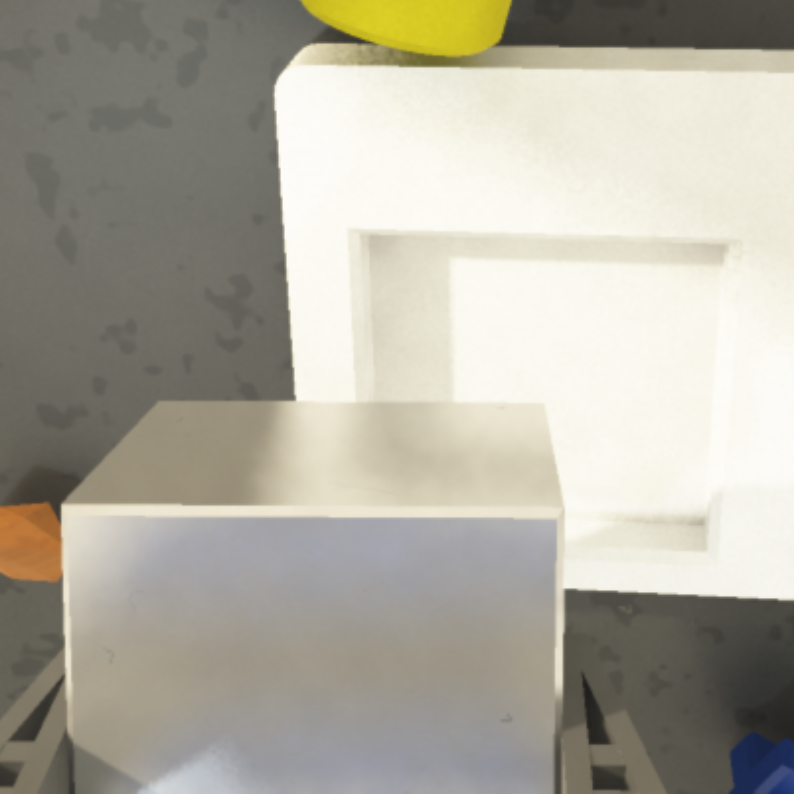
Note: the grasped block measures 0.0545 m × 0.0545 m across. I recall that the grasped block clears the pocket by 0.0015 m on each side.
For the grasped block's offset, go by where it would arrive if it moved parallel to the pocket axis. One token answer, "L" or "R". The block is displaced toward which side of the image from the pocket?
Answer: L
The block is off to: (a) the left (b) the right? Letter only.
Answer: a
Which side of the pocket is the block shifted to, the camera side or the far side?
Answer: The far side, 15 mm.
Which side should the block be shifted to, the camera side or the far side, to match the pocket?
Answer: The camera side, 15 mm.
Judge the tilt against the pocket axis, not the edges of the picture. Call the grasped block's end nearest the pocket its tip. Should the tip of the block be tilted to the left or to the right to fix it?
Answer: The tip should be tilted to the right.
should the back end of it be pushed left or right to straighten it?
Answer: left
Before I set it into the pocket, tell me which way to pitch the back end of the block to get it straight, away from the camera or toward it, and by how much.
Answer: Away from the camera by 17°
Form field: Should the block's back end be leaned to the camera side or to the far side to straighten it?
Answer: The back end should be leaned 17° to the far side.
